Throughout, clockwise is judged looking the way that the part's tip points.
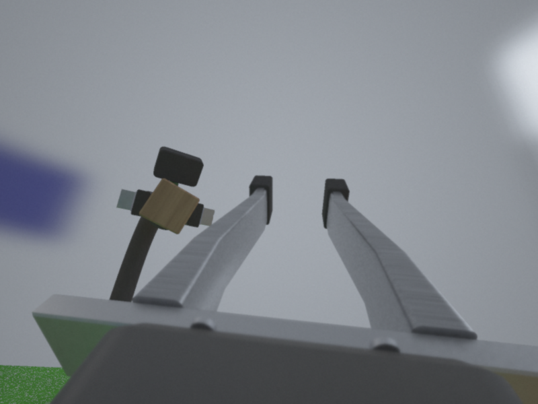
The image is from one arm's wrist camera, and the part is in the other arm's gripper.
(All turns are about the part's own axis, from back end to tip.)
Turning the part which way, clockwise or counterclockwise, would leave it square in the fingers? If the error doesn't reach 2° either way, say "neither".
clockwise
